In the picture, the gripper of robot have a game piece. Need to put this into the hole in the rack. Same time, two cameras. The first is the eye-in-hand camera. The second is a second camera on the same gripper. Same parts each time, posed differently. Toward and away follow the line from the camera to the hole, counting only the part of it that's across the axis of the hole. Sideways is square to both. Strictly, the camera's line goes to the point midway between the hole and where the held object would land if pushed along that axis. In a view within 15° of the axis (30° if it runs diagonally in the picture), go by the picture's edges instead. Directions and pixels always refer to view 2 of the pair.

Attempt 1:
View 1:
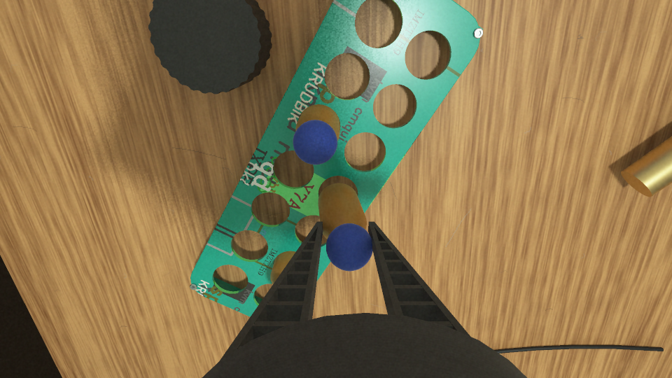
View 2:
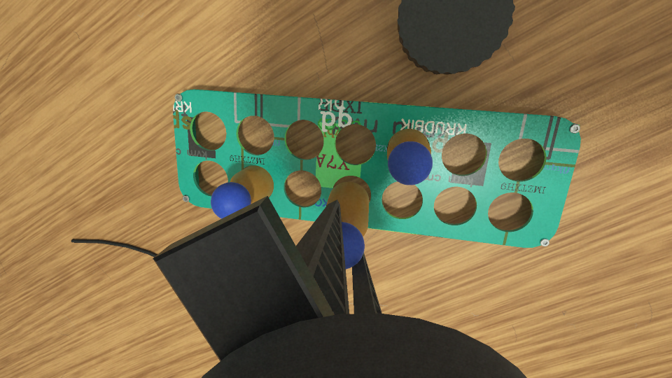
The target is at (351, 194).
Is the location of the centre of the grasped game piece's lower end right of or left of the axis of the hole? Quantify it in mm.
0.0 mm
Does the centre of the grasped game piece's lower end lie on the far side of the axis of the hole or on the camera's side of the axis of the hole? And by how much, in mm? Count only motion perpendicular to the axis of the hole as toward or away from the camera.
0.0 mm
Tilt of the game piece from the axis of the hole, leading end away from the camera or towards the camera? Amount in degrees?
3° towards
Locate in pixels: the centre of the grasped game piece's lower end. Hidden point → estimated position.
(348, 200)
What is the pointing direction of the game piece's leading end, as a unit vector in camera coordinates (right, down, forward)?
[0.10, -0.36, 0.93]
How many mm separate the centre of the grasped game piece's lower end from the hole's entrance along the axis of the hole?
10.5 mm

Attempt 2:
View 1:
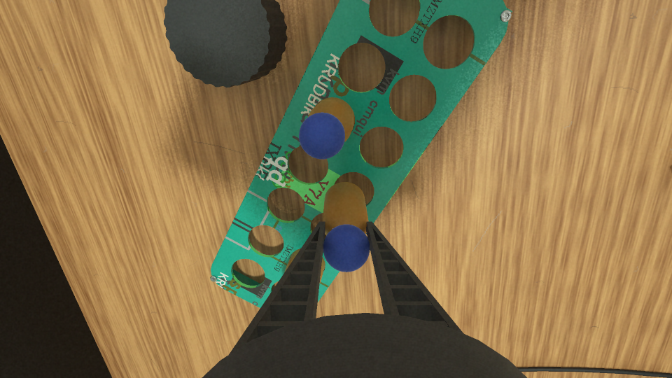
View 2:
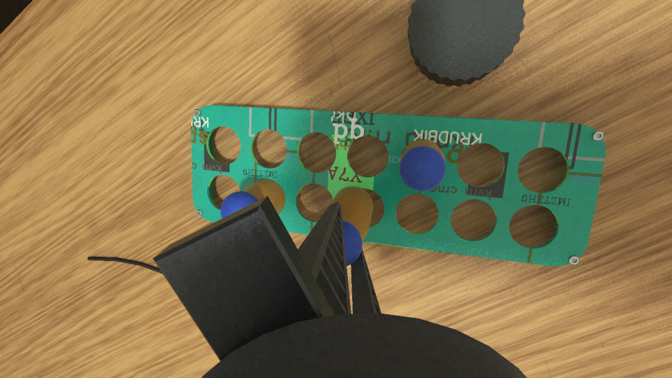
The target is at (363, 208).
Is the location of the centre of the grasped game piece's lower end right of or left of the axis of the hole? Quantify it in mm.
5.8 mm left
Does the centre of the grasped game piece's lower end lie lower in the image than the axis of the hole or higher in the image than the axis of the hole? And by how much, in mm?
2.5 mm higher
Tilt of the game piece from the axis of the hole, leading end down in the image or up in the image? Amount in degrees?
7° up
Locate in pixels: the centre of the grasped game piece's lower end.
(353, 205)
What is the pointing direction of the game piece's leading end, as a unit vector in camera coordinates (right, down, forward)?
[0.17, -0.29, 0.94]
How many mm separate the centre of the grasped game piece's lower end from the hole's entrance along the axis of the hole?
4.2 mm

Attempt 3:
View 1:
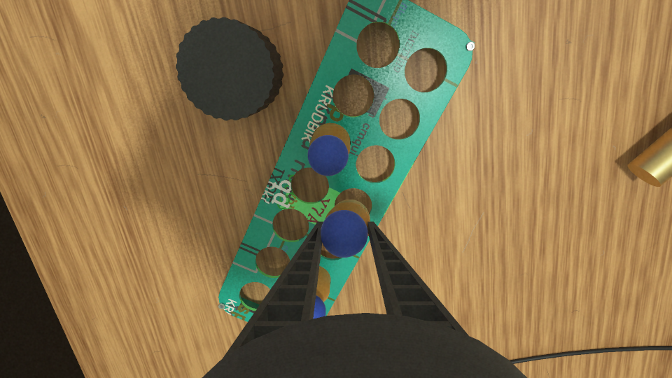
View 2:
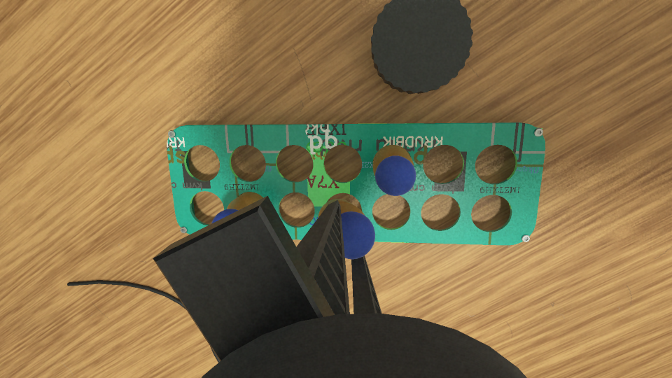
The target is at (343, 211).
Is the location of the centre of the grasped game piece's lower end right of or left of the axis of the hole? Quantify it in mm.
1.7 mm left
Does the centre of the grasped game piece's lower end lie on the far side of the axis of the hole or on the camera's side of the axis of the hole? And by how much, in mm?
1.5 mm to the camera's side
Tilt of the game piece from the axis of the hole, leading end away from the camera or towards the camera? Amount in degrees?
14° away
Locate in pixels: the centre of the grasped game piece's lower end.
(338, 218)
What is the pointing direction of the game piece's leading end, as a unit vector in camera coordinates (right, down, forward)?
[-0.12, -0.05, 0.99]
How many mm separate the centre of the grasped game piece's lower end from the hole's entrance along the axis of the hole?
20.6 mm

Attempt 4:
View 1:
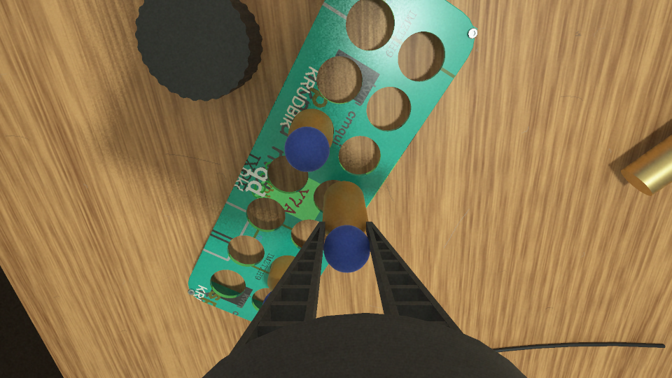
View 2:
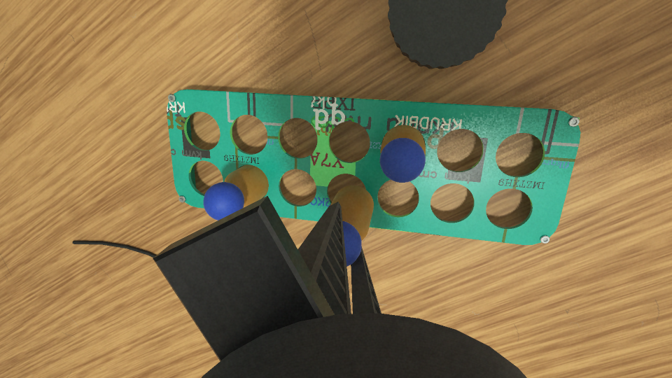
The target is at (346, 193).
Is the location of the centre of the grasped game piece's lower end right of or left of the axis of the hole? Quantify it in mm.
6.7 mm right
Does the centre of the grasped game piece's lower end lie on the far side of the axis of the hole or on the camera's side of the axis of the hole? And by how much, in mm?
1.6 mm to the far side
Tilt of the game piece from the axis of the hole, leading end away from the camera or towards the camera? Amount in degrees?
0°
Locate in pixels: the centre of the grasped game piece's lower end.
(353, 204)
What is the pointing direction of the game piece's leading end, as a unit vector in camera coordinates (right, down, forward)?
[0.18, -0.31, 0.94]
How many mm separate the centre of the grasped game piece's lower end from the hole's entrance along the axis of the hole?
7.4 mm

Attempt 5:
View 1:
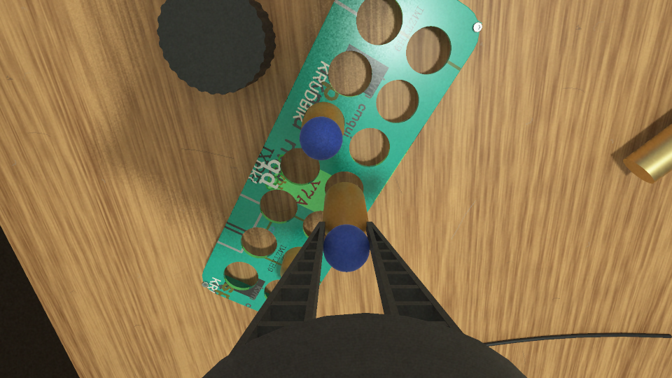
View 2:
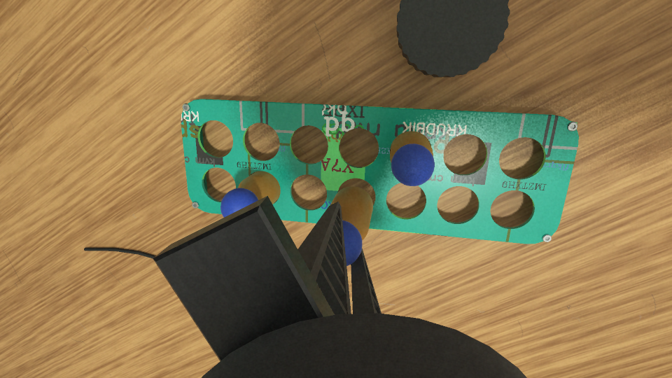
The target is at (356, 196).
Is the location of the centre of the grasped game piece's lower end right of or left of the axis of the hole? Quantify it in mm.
0.0 mm
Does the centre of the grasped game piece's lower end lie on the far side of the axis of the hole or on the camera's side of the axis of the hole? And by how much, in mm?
0.0 mm
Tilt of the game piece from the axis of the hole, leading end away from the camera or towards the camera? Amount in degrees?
0°
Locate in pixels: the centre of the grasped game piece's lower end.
(353, 205)
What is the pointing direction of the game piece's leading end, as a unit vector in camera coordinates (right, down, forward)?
[0.17, -0.29, 0.94]
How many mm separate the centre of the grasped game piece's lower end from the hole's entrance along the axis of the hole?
15.6 mm

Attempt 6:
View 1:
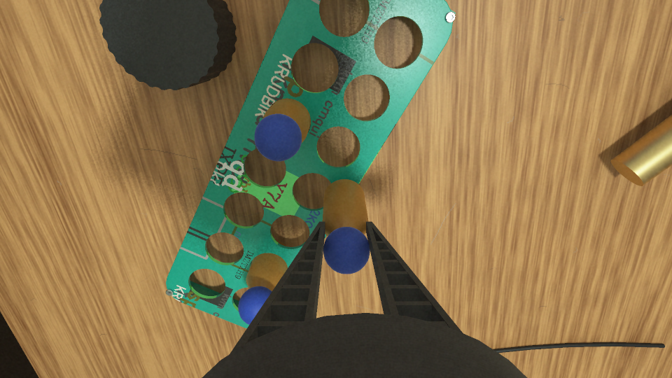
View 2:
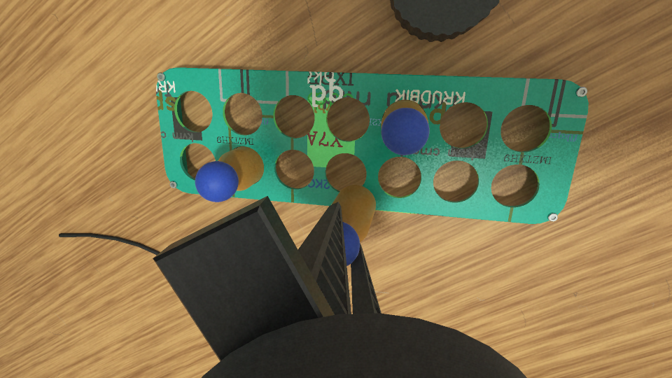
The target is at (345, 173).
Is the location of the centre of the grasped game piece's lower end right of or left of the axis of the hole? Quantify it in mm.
12.6 mm right
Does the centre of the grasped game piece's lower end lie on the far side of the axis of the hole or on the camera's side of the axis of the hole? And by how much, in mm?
13.3 mm to the far side
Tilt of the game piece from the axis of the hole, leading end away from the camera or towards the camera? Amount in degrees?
3° towards
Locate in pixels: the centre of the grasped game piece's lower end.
(356, 203)
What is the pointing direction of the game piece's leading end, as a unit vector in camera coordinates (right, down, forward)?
[0.22, -0.32, 0.92]
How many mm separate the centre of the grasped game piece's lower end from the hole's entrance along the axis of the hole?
2.4 mm
